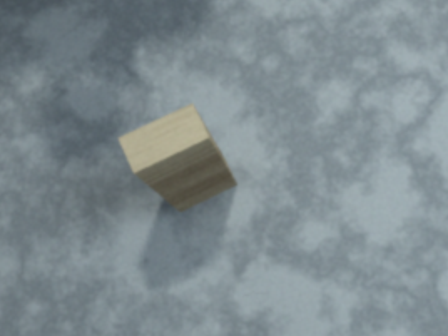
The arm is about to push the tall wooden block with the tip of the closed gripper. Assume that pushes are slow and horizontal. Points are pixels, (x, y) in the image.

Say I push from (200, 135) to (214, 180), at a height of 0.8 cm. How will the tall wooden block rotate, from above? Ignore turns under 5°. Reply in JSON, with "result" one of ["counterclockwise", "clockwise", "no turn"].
{"result": "clockwise"}
